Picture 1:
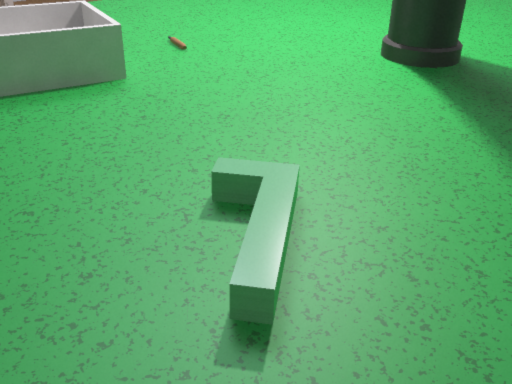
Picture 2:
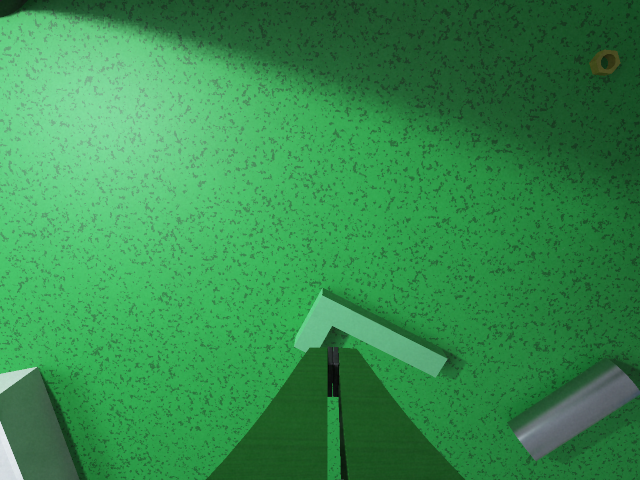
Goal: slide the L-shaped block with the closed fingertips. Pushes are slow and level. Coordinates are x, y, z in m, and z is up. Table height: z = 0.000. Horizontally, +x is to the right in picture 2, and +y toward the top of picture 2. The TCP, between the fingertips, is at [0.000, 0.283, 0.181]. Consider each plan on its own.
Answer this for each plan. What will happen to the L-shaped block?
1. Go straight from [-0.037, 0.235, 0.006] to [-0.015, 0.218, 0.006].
It slides, and turns counterclockwise by about 10° (seen from above).
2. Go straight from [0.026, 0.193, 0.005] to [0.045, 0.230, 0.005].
It slides, and turns counterclockwise by about 25° (seen from above).
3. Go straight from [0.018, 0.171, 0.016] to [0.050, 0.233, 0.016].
It slides, and turns counterclockwise by about 30° (seen from above).
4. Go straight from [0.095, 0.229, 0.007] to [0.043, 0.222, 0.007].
It slides, and turns clockwise by about 15° (seen from above).
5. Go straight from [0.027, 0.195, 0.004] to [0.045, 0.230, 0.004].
It slides, and turns counterclockwise by about 25° (seen from above).
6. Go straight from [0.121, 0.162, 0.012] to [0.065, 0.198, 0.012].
It slides along with almost no turn.
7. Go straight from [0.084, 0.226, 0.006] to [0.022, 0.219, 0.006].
It slides, and turns clockwise by about 20° (seen from above).
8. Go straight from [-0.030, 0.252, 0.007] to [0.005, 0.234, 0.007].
It slides along with almost no turn.
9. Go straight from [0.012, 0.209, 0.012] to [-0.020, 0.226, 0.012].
It slides, and turns clockwise by about 10° (seen from above).
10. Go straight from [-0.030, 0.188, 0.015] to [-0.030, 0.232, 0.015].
It slides, and turns clockwise by about 20° (seen from above).
